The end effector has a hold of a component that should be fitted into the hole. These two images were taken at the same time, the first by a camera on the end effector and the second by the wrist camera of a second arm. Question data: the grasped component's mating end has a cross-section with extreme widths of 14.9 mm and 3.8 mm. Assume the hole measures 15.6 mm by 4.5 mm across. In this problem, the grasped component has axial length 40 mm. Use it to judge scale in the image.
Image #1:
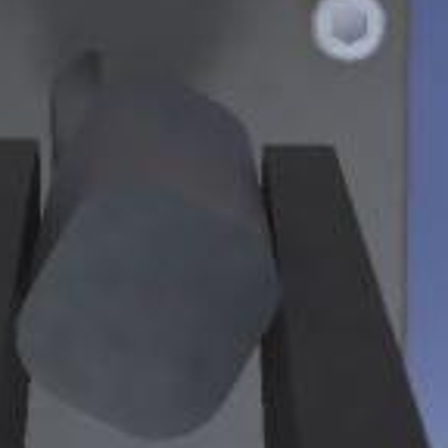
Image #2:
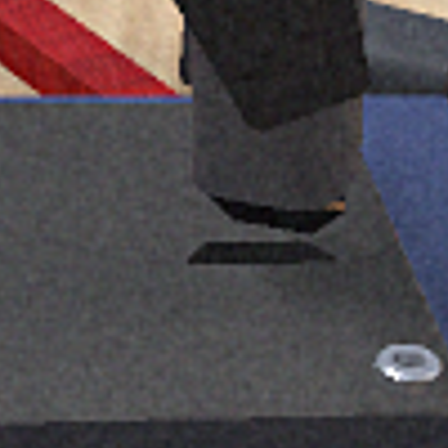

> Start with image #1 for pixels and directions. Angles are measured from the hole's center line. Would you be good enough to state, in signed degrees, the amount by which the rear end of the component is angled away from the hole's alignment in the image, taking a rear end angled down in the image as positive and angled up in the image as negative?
+4.9°
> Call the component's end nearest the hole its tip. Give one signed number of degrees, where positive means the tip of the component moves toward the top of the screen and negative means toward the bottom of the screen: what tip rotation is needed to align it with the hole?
-4.9
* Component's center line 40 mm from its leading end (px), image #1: [147, 312]
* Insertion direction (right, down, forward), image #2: [-0.08, 0.85, 0.53]
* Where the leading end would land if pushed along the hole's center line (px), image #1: [152, 141]
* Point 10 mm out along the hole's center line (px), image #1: [68, 155]
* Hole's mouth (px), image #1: [76, 137]
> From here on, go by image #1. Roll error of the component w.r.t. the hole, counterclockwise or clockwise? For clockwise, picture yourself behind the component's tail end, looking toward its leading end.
Clockwise
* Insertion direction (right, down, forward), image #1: [0.03, -0.13, 0.99]
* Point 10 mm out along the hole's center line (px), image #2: [269, 164]
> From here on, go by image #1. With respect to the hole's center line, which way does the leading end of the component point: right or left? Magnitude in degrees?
Left, 0.8°
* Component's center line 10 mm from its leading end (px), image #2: [277, 132]
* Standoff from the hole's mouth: 7.3 mm
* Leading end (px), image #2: [275, 222]
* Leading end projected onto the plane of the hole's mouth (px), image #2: [268, 286]
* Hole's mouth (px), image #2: [259, 252]
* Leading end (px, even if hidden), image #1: [150, 154]
